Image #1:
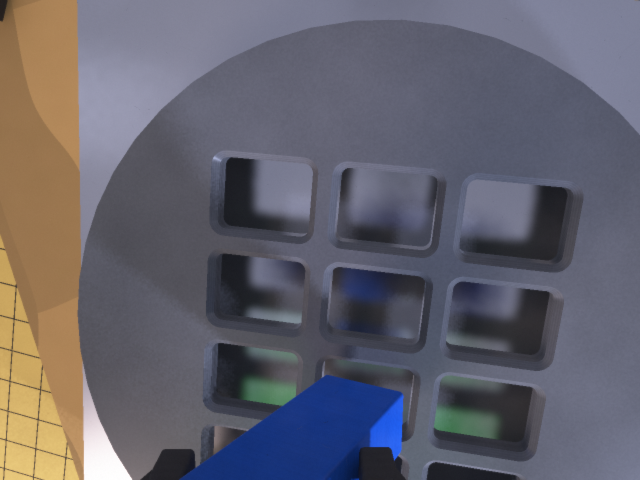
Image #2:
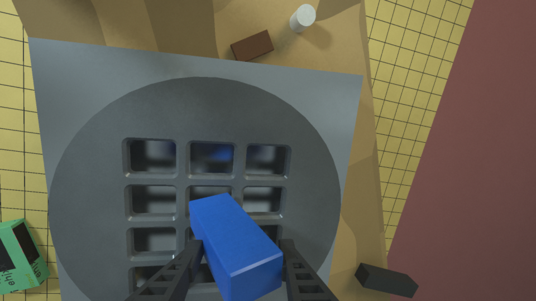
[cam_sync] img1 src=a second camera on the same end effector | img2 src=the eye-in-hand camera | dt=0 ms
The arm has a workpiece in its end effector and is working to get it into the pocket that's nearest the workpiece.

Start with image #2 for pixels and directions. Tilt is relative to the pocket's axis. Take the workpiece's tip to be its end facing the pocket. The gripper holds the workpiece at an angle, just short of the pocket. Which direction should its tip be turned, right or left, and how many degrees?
Right, 20 degrees
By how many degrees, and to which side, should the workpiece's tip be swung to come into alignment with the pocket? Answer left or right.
20 degrees, right
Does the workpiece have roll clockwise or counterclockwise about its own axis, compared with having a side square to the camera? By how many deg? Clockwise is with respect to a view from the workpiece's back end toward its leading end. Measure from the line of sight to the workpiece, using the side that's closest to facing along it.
25° clockwise
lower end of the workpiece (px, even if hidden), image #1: (362, 411)
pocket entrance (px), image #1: (364, 398)
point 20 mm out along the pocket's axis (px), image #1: (359, 432)
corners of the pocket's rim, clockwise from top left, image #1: (322, 359), (415, 373), (407, 437), (316, 423)
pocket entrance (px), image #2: (210, 203)
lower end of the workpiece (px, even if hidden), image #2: (209, 209)
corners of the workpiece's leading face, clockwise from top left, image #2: (190, 201), (226, 193), (227, 215), (191, 225)
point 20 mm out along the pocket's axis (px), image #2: (208, 217)
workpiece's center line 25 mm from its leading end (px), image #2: (223, 229)
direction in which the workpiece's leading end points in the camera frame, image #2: [-0.50, -0.24, 0.83]
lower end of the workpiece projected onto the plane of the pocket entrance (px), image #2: (210, 203)
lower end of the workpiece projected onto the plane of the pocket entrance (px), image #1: (364, 398)
